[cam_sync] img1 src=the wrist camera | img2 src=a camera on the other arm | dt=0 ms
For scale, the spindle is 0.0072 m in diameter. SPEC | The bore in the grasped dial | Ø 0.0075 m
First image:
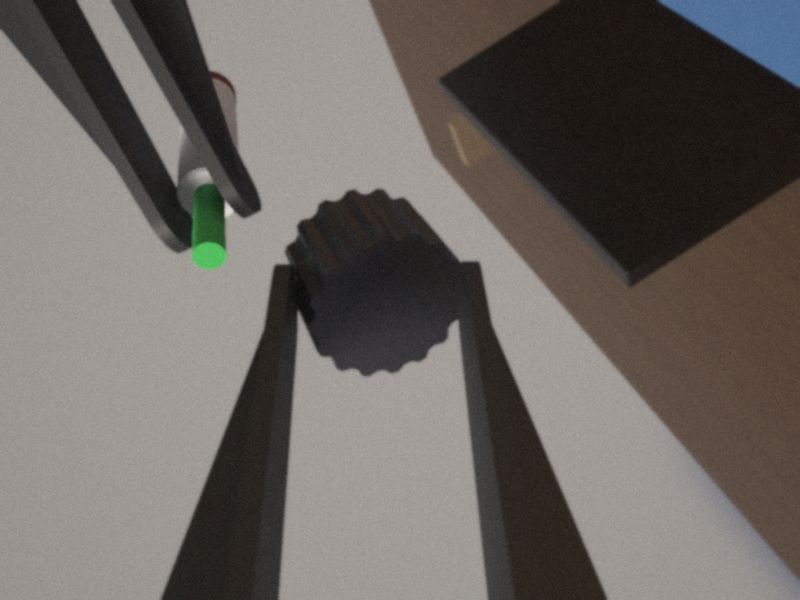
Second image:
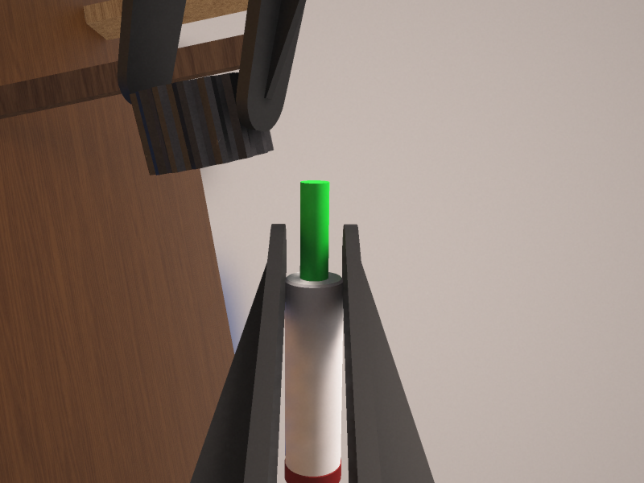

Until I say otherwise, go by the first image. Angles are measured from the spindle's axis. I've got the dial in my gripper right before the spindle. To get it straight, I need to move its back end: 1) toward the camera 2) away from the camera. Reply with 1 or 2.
2
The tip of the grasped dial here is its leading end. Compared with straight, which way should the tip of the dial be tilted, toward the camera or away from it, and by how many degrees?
Toward the camera, 6°
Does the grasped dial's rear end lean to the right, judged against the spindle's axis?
yes
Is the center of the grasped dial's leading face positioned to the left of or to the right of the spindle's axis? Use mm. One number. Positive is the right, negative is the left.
31.7
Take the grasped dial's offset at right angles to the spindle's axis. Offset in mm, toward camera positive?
-2.6 mm
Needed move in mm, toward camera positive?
2.6 mm
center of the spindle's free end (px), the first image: (209, 256)
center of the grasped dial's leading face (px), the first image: (358, 258)
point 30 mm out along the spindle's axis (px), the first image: (209, 351)
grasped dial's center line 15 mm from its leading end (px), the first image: (380, 293)
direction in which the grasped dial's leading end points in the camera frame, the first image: [-0.35, -0.53, 0.78]
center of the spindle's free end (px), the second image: (314, 181)
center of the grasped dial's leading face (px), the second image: (212, 161)
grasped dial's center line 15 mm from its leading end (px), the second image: (199, 105)
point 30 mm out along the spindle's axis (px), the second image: (315, 54)
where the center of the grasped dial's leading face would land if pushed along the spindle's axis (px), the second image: (212, 174)
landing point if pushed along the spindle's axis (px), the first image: (355, 249)
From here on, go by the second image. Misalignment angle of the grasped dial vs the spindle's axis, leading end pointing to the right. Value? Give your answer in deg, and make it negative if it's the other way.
11
